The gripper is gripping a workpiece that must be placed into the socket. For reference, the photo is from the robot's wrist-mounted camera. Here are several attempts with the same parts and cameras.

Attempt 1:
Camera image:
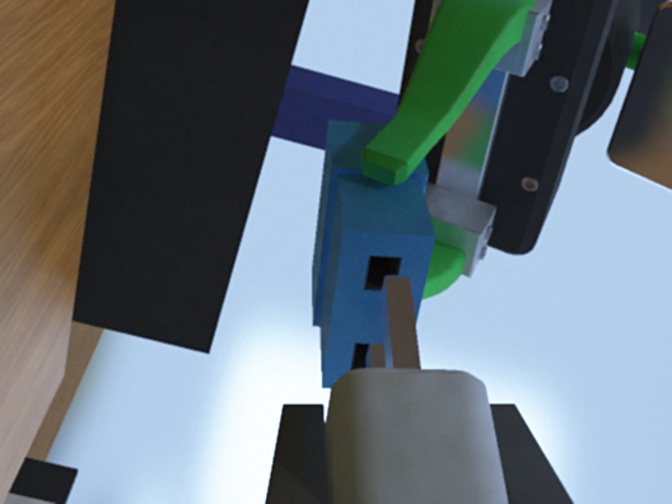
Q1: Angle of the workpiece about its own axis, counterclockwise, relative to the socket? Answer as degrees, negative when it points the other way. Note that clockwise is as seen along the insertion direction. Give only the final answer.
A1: 2
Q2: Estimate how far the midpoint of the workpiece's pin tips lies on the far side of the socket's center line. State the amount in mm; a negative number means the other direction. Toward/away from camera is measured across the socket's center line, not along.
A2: -8.2
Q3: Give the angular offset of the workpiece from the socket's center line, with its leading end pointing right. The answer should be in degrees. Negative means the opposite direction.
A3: 3
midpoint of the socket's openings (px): (374, 318)
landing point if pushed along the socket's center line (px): (380, 284)

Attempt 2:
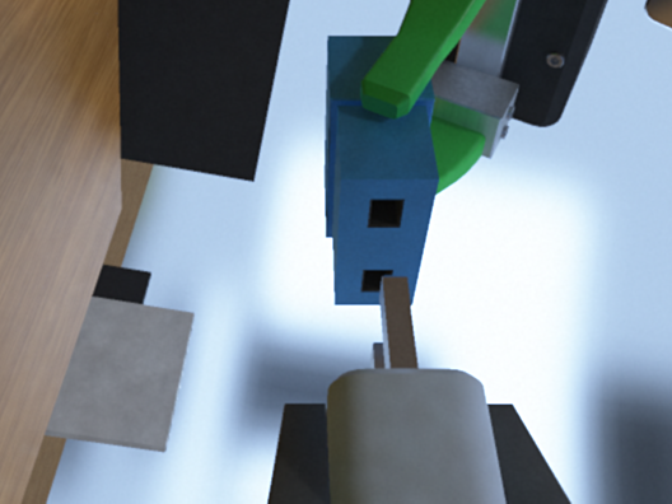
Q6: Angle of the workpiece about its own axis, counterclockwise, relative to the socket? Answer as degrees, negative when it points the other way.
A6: 0
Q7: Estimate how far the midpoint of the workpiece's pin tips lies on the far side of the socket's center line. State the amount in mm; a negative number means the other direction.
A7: 0.0
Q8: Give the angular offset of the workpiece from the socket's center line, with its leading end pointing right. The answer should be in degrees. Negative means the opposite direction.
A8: 0
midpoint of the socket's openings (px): (380, 249)
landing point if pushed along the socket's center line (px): (380, 249)

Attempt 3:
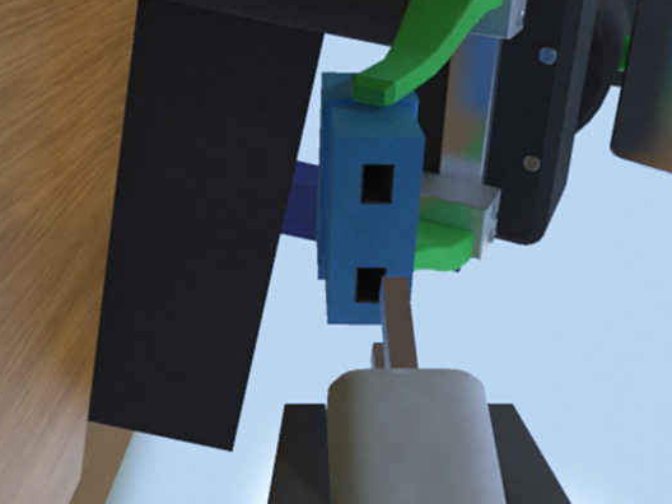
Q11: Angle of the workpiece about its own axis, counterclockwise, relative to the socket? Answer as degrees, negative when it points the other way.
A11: 1
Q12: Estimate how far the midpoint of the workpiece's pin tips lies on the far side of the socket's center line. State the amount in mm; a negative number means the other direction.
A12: 7.2
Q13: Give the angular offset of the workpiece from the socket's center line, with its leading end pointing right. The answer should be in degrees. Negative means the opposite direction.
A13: 5
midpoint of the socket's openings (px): (373, 236)
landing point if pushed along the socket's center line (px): (377, 268)

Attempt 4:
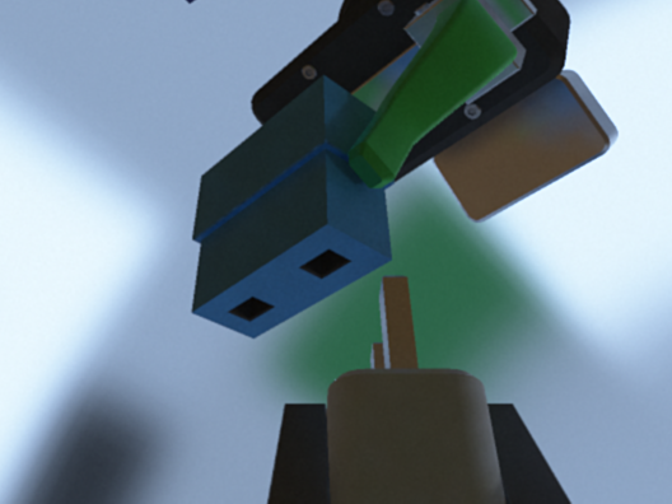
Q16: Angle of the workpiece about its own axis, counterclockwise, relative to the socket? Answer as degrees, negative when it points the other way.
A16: 42
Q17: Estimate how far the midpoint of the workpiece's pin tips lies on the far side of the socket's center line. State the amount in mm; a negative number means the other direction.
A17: -8.3
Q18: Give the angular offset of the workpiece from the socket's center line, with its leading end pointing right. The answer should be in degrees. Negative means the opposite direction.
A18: 0
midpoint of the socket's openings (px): (286, 287)
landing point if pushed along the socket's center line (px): (381, 261)

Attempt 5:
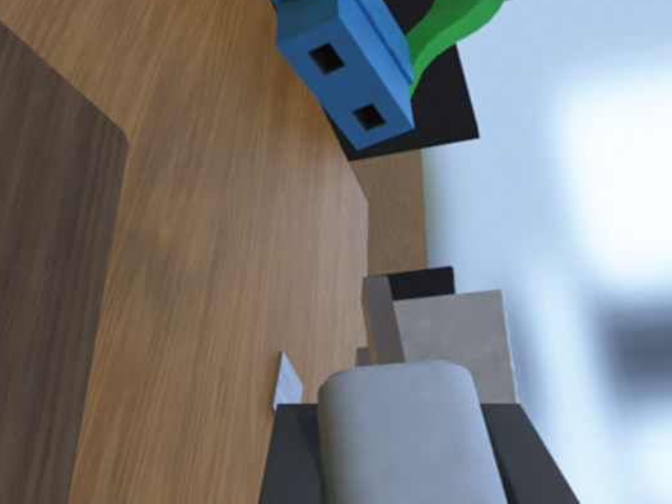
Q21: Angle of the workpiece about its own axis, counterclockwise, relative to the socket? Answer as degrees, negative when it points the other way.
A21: -30
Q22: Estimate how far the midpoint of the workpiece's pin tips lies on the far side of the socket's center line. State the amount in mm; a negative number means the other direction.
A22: -2.4
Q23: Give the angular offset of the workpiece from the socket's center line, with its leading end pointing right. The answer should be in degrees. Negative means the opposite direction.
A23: -5
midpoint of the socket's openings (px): (348, 89)
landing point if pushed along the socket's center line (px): (352, 81)

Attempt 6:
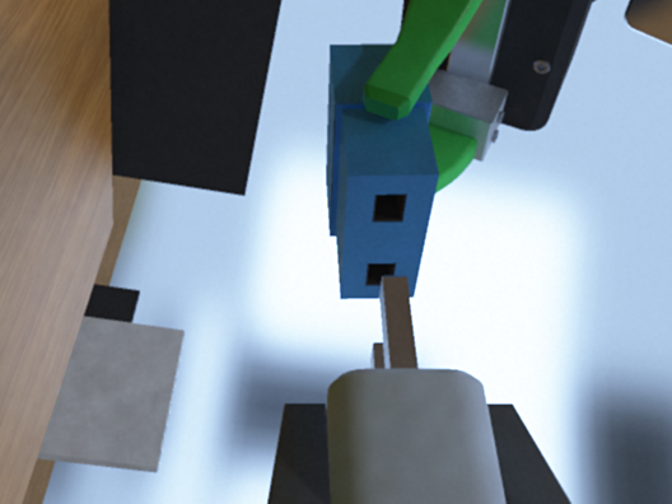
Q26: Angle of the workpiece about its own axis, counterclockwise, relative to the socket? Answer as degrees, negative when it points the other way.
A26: 0
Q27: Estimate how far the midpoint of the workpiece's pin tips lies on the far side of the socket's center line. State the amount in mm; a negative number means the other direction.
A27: -6.0
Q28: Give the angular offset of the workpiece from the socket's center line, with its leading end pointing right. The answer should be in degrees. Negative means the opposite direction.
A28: 2
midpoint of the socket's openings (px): (384, 243)
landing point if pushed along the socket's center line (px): (375, 226)

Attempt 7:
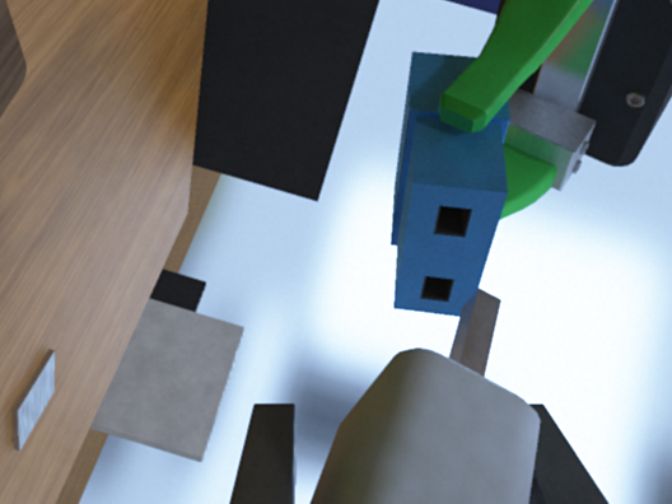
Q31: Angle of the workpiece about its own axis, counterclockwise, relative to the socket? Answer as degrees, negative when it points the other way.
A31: -15
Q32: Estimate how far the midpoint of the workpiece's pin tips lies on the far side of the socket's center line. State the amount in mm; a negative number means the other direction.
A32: -3.0
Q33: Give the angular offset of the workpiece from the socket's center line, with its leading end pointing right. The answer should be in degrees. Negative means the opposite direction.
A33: 13
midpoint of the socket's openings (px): (444, 257)
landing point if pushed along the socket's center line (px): (452, 248)

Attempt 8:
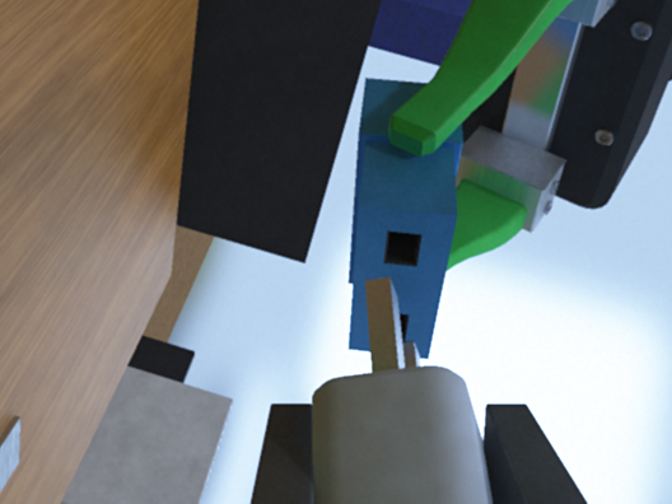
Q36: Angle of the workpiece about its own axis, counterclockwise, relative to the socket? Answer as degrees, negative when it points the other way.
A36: 16
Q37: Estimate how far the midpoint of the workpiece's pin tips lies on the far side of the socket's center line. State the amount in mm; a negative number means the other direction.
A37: -2.6
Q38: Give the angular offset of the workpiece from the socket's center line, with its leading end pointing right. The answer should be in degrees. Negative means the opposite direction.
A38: -7
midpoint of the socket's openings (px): (396, 289)
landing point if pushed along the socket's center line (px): (396, 280)
